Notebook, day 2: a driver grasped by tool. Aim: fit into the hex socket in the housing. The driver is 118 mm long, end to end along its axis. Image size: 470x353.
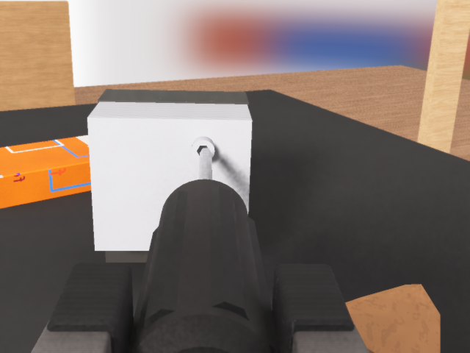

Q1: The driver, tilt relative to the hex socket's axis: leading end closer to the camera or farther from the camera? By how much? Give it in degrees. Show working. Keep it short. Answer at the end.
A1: If it were straight, the driver would be seen about 18° from end-on
It's seen about 16° from end-on
Its back end leans 18 - 16 = 2° closer to the camera, so its leading end points farther from the camera
=> 2 degrees farther
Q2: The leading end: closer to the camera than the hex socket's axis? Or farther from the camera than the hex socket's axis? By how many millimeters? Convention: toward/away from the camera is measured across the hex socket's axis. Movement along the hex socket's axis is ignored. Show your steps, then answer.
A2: Leading end at (205, 152), hex socket at (203, 151)
Gap along the axis ≈ 8.6 mm
Pushed straight in, it lands at (205, 145)
Its miss has a component of 5.9 px closer to the camera
Scale that way ≈ 2.81 px/mm
Offset = 5.9 / 2.81 = 2.1 mm
=> 2.1 mm closer
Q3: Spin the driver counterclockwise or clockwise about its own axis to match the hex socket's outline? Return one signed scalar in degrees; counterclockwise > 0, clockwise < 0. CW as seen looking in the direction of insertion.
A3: 0
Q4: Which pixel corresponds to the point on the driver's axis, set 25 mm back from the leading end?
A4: (205, 176)
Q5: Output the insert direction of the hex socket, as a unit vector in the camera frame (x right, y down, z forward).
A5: [-0.05, -0.34, 0.94]
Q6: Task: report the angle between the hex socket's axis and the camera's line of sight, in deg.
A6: 17
